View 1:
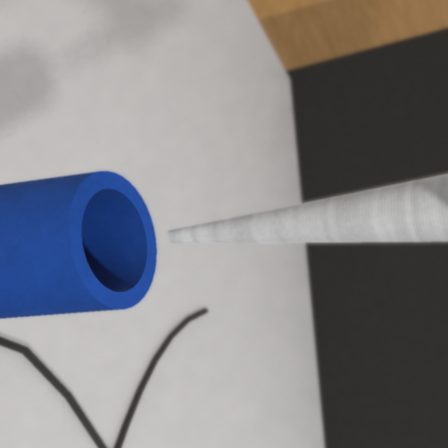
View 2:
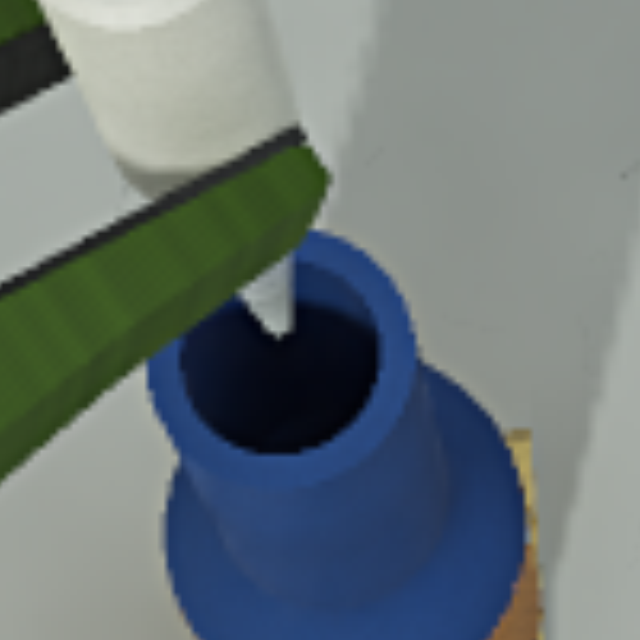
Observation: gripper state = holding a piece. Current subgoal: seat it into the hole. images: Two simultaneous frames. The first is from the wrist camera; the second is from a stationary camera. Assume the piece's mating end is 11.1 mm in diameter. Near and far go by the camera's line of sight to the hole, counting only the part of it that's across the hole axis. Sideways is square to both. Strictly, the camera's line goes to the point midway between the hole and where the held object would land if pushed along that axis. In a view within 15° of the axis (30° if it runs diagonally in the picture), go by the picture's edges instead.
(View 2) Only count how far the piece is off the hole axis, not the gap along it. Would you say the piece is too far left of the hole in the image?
No

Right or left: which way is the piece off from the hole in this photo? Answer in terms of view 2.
It's off to the right.

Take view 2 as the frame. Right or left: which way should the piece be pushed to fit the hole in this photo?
It should be pushed to the left.
